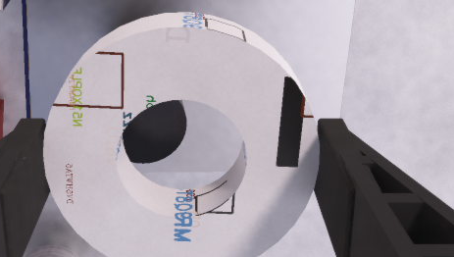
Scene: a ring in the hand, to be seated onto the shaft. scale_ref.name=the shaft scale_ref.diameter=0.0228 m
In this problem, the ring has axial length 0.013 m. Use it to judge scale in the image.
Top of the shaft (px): (144, 124)
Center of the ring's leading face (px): (182, 136)
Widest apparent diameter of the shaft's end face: 86 px
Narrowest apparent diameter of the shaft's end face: 78 px
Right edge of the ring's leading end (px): (309, 122)
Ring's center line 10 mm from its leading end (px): (181, 154)
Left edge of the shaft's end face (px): (101, 131)
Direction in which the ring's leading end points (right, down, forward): [0.00, -0.34, 0.94]
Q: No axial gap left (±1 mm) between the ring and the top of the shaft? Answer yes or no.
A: No
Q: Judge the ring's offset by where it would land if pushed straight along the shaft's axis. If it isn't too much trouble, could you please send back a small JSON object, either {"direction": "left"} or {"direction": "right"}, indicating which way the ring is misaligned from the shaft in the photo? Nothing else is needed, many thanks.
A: {"direction": "right"}
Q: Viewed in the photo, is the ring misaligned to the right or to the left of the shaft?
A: Right
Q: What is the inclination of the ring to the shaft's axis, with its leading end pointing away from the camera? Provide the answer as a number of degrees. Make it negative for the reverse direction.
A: +1
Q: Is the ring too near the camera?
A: Yes
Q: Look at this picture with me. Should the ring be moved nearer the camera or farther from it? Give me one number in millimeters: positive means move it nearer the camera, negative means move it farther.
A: -2 mm
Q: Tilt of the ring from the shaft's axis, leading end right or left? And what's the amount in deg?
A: 6 degrees right
